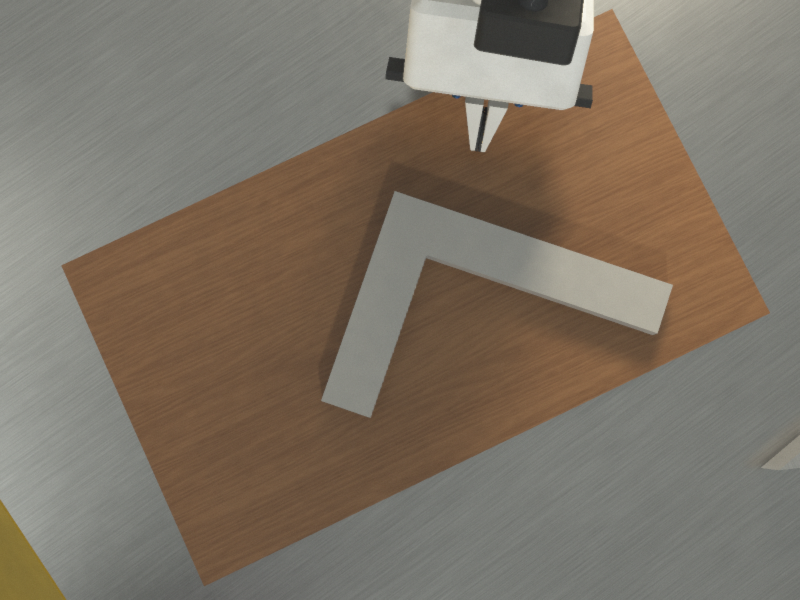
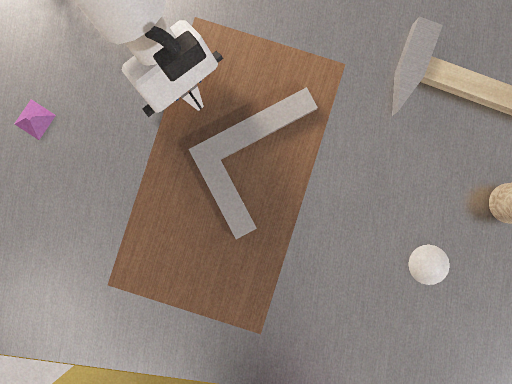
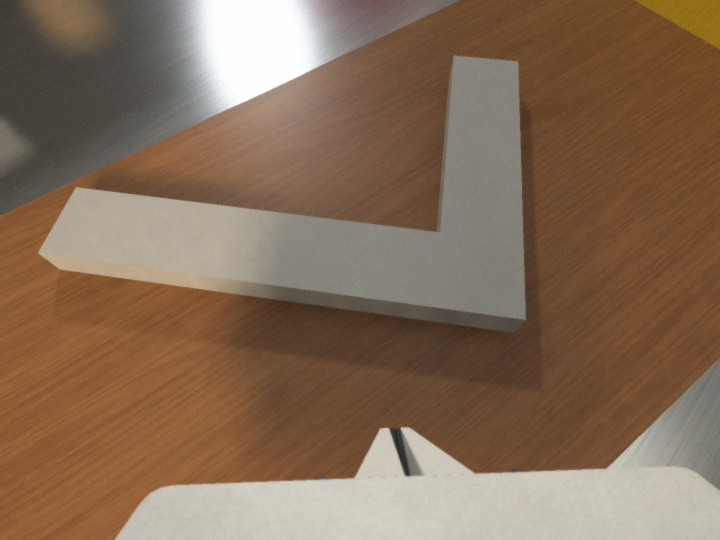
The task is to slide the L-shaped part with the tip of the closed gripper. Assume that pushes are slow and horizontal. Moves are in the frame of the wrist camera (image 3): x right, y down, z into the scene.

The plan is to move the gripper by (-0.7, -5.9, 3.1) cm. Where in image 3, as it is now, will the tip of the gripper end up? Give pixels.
(368, 242)

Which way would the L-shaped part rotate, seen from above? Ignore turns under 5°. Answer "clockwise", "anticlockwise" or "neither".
neither

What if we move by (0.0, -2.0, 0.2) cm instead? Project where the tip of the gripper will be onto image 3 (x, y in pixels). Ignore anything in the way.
(394, 366)
